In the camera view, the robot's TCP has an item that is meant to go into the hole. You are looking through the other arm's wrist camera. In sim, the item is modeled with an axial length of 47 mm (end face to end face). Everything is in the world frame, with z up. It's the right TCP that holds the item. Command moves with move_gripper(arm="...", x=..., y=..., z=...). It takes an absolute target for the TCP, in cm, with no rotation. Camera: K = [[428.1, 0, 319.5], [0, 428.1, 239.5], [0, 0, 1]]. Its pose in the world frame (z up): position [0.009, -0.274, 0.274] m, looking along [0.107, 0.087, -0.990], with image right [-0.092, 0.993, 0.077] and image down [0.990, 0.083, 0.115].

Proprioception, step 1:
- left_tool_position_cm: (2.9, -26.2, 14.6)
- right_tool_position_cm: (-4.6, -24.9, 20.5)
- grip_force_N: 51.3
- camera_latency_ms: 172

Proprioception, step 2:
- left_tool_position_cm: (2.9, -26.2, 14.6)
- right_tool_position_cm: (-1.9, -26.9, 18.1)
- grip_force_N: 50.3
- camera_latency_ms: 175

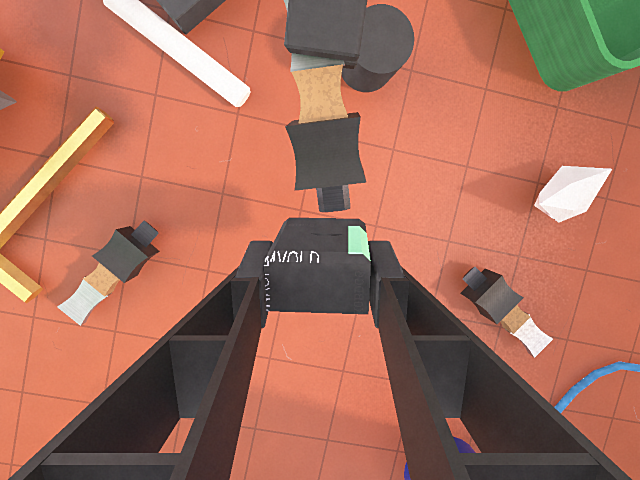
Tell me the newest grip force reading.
50.3 N
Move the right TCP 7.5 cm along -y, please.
move_gripper(arm="right", x=-1.9, y=-34.4, z=18.1)
